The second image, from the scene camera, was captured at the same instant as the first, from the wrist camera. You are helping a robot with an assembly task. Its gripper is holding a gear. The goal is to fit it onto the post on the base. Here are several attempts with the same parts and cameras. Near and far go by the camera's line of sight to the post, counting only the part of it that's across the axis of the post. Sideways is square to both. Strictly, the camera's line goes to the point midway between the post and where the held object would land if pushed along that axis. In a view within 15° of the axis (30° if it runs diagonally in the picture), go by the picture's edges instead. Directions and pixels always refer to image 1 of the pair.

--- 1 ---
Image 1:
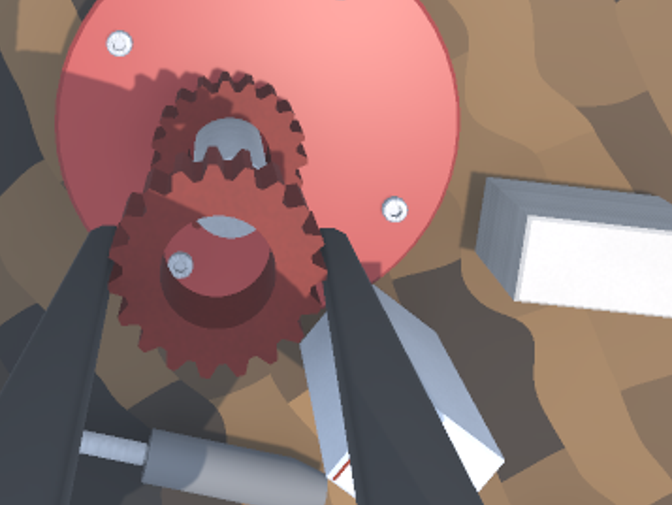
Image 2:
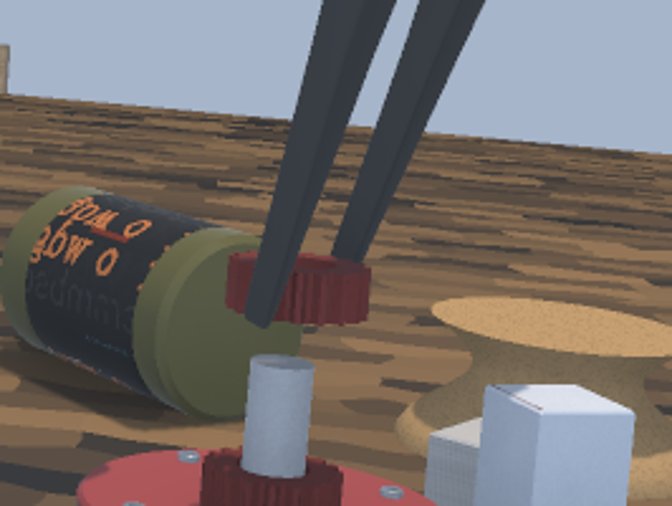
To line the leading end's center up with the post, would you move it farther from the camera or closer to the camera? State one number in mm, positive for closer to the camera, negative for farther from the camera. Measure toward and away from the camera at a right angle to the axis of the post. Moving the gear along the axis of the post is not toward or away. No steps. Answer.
2.7
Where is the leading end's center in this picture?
[217, 244]
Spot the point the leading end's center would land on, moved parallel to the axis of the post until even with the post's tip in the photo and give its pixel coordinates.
[217, 216]

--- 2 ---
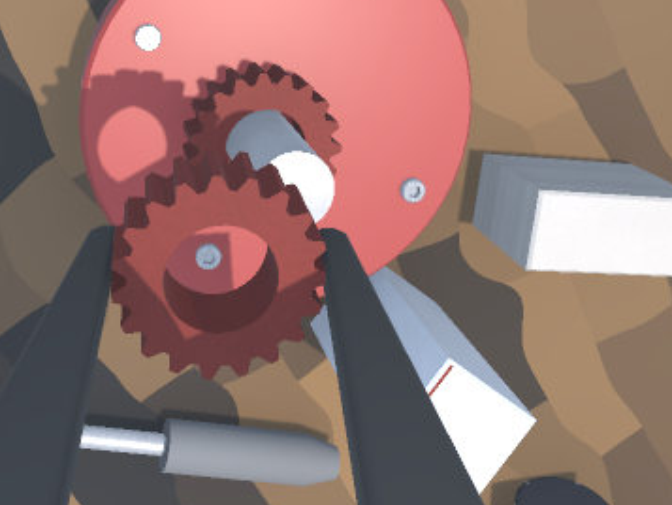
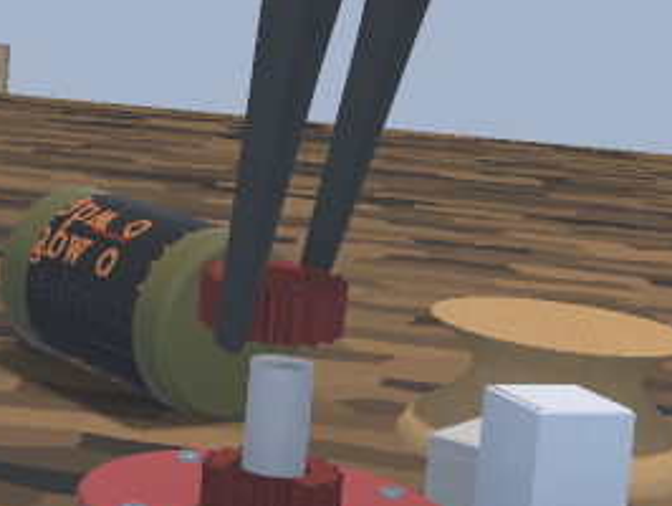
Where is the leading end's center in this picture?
[214, 244]
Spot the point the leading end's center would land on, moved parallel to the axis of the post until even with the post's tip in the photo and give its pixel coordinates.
[204, 217]

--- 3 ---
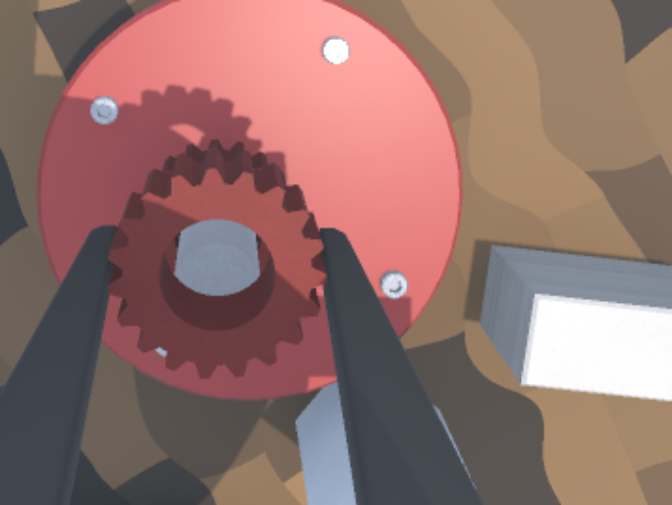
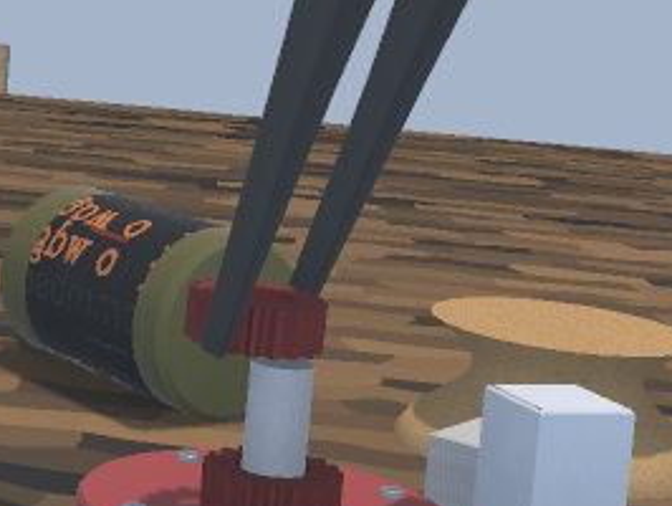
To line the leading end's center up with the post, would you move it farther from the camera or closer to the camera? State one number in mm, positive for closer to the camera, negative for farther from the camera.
-6.8
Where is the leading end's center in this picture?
[217, 244]
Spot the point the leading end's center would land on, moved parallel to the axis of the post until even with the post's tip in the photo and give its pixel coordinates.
[217, 237]

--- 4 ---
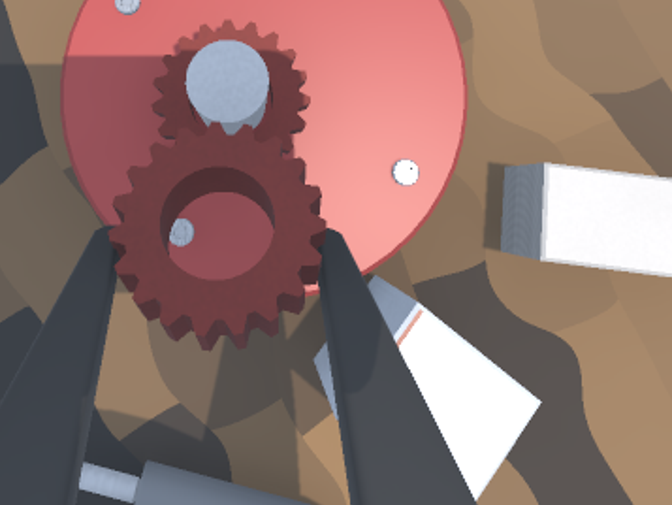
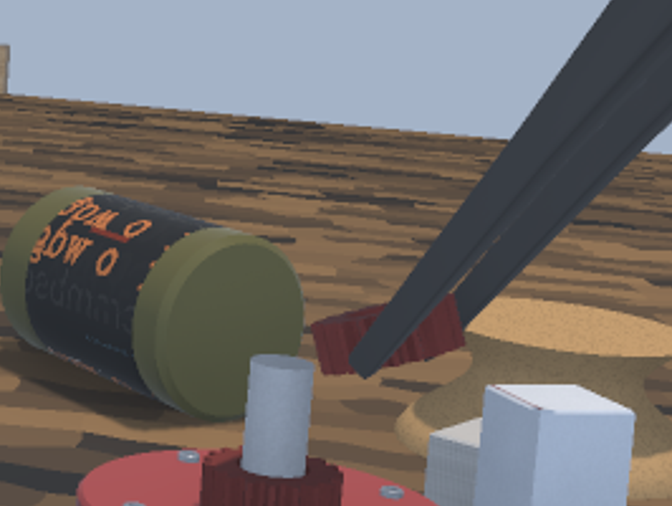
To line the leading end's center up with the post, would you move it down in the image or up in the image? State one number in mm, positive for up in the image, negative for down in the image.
22.4
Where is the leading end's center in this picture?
[221, 243]
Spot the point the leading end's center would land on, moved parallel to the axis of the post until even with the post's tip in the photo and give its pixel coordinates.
[223, 241]
